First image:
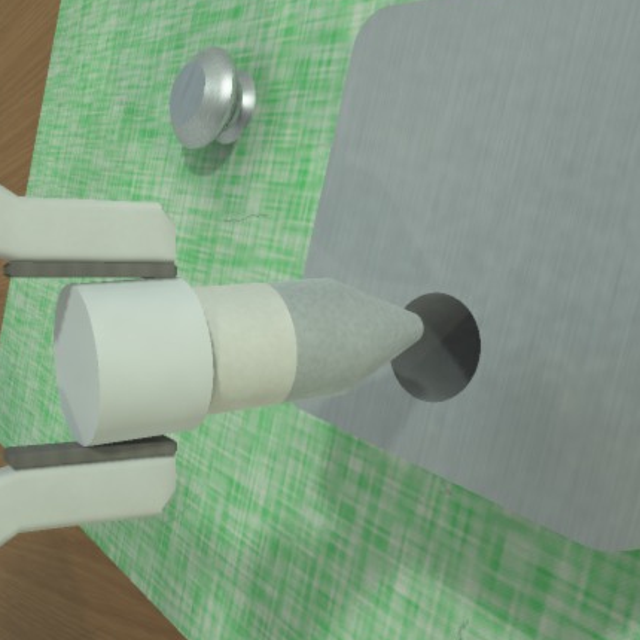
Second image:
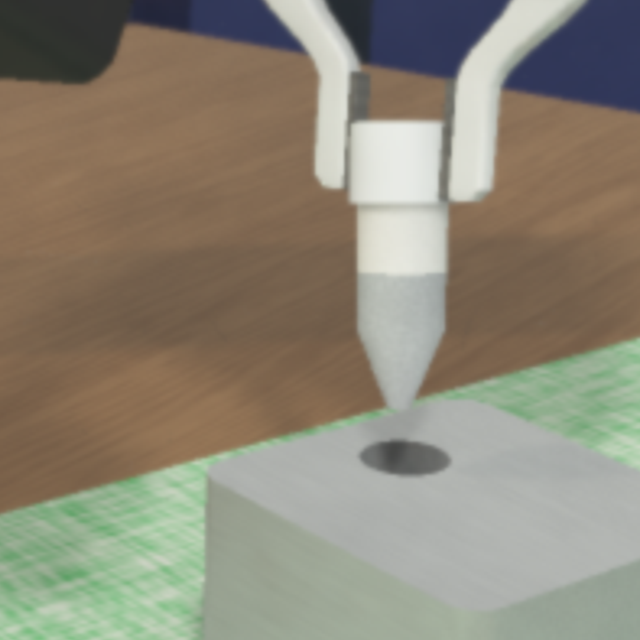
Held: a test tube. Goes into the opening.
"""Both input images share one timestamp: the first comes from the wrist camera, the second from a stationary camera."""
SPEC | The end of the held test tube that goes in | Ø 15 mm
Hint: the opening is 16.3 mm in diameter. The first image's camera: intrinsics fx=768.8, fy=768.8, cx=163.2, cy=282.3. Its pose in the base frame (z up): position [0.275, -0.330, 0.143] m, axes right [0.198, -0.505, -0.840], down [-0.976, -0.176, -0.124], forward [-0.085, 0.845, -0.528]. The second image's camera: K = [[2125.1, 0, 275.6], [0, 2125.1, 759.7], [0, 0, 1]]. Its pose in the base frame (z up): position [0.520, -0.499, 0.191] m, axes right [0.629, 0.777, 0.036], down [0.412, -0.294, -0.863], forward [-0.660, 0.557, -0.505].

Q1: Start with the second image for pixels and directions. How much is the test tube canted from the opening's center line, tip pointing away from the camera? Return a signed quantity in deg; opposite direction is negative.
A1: -14

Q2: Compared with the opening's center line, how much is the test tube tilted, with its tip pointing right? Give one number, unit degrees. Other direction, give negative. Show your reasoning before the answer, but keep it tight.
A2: Tip at (399, 408)
30 mm back along its center line: (402, 229)
If it were straight, that would be at (411, 237)
The difference has a component of 9.3 px left
At about 6.0 px/mm, that's 9.3 / 6.0 = 1.6 mm
Its tail end leans asin(1.6 / 30) = 3° that way, so its tip points right
Answer: +3

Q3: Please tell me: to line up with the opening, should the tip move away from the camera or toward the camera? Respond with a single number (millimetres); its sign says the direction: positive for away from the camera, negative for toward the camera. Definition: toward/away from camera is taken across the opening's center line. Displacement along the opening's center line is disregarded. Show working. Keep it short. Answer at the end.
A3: The second image: tip at (399, 408), opening at (405, 457)
The first image: tip at (413, 327), opening at (432, 347)
Let g be the gap along the axis, d the offset away from the second image's camera, and s the offset to the right in the second image
s ≈ -1.6 mm
In the second image it looks 8.3 mm out along the axis: 0.93 g + 0.38 d = 8.3
In the first image it looks -2.4 mm across the axis (down is positive): 0.62 d - 0.79 s = -2.4
Solving: g = 11.3 mm, d = -5.9 mm
Answer: +5.9
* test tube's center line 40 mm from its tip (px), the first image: (135, 358)
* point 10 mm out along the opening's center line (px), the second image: (409, 404)
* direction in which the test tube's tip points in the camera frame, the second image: [0.00, 0.96, 0.27]
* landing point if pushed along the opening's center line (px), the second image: (395, 470)
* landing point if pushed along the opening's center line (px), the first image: (466, 334)

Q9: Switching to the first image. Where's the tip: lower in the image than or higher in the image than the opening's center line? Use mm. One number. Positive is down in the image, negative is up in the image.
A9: -2.5

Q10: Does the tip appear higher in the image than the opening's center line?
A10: yes
